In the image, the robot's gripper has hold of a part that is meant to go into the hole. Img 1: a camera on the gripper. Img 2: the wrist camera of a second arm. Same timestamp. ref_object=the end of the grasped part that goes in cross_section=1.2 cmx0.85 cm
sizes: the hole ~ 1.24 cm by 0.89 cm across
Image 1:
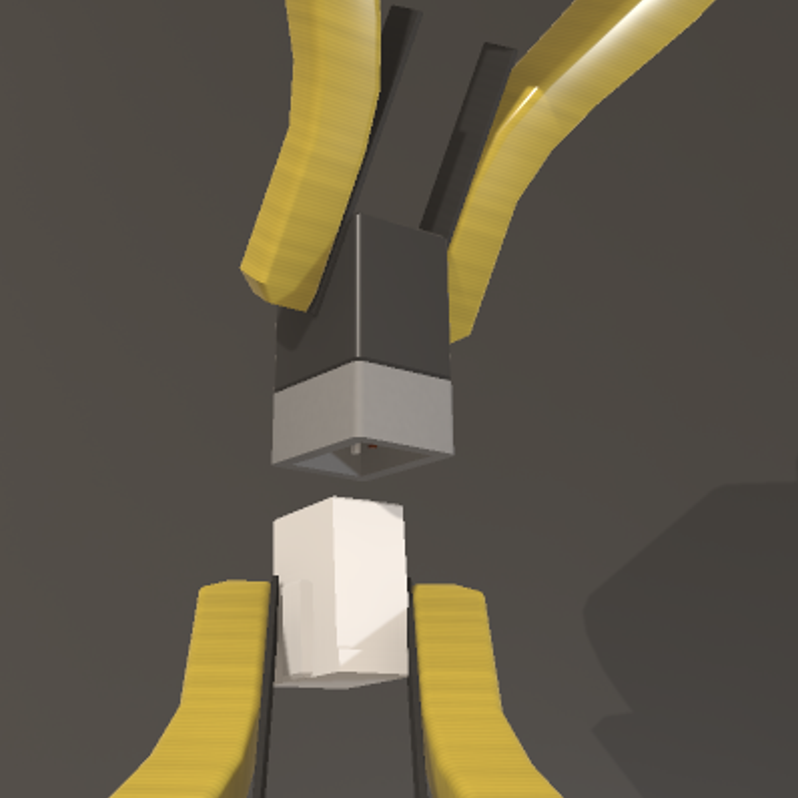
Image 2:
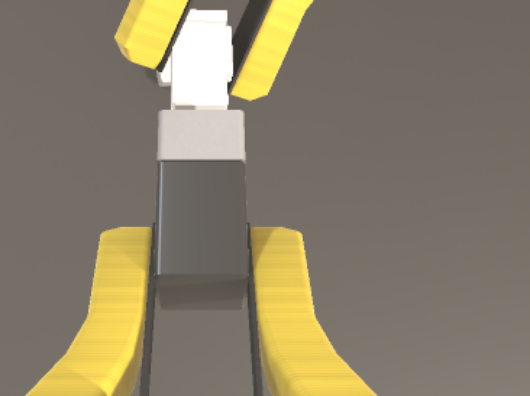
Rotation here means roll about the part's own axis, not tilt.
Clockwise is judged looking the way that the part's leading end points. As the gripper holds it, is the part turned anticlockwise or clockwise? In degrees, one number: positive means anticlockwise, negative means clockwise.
-32
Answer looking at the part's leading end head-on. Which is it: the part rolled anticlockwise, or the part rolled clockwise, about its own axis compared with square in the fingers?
anticlockwise
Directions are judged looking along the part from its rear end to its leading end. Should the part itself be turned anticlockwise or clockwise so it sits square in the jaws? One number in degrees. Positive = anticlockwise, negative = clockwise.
32
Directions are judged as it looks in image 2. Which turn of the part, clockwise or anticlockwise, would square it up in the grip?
clockwise
